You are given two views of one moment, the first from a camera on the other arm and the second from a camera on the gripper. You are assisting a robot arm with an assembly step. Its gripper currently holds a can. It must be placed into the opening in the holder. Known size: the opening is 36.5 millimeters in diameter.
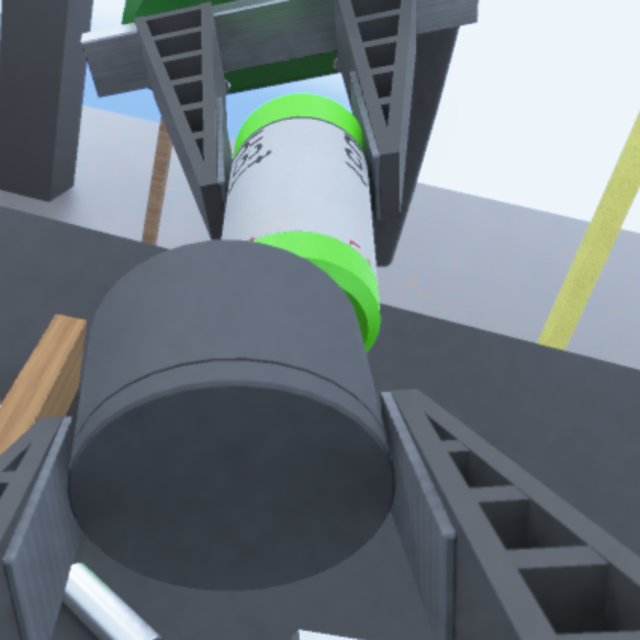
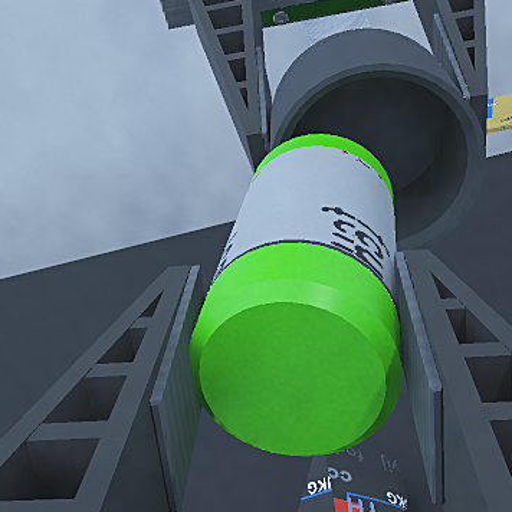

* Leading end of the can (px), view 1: (294, 331)
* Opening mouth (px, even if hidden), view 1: (223, 353)
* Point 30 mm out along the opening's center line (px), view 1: (219, 248)
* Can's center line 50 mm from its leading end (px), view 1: (298, 169)
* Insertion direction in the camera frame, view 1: [-0.03, 0.66, -0.75]
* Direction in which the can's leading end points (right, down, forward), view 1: [-0.13, 0.70, -0.70]
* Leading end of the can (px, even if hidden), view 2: (321, 198)
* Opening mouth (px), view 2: (376, 168)
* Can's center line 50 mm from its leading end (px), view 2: (297, 344)
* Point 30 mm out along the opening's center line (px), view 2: (398, 240)
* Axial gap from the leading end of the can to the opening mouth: 5.9 mm
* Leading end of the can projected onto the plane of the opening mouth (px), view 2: (319, 185)
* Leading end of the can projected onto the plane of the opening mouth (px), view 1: (297, 354)
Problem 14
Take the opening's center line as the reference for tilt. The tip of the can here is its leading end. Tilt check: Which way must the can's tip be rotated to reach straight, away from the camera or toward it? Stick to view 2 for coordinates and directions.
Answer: The tip must be rotated 3° toward the camera.
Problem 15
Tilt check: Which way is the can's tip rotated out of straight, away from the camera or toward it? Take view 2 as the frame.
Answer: The tip is rotated 3° away from the camera.
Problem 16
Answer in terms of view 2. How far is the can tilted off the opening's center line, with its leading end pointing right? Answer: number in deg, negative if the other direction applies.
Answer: 6
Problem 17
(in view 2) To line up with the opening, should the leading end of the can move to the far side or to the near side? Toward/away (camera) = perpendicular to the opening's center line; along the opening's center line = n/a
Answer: Near side
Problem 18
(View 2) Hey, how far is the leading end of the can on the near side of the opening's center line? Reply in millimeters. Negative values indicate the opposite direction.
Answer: -1.0
